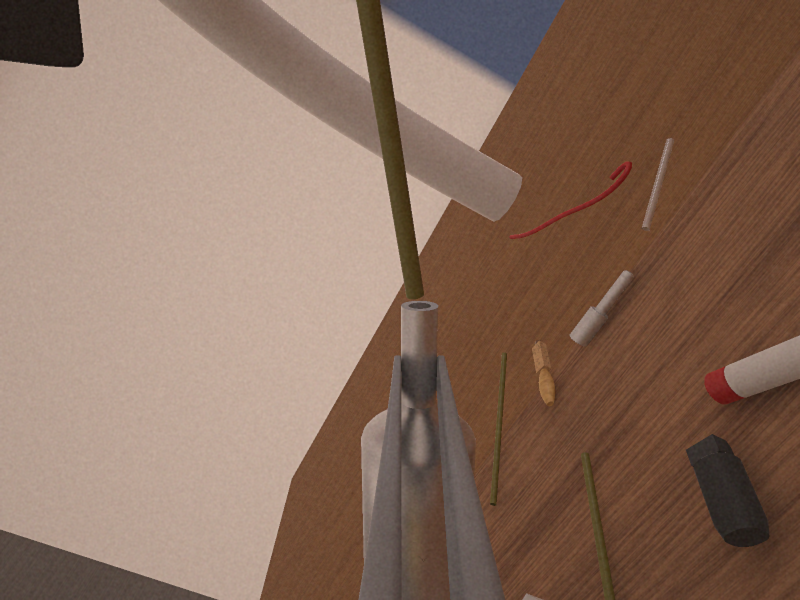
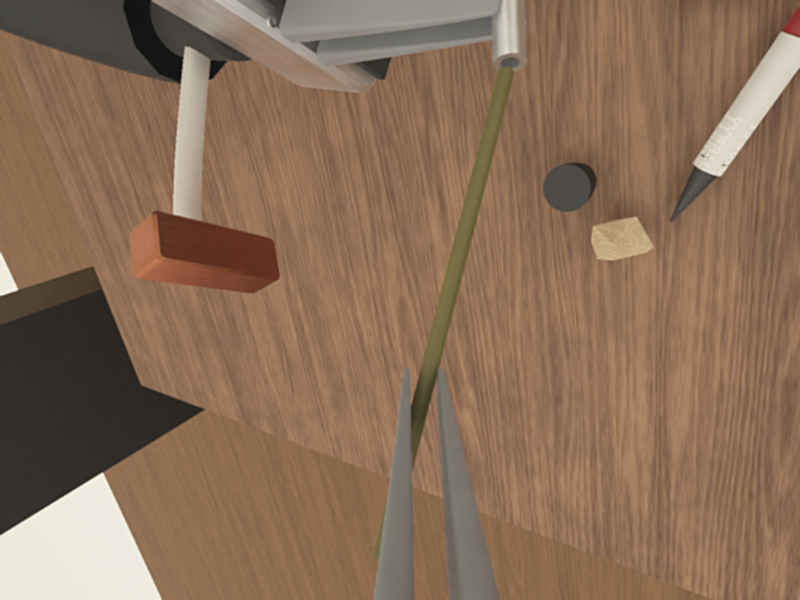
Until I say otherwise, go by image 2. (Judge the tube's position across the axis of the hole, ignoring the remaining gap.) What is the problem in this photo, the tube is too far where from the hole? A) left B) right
A

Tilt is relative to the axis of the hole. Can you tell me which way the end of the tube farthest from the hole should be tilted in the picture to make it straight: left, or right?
Right

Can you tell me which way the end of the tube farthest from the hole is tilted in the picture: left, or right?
Left

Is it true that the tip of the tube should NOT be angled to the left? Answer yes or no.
no

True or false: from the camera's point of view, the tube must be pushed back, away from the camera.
True
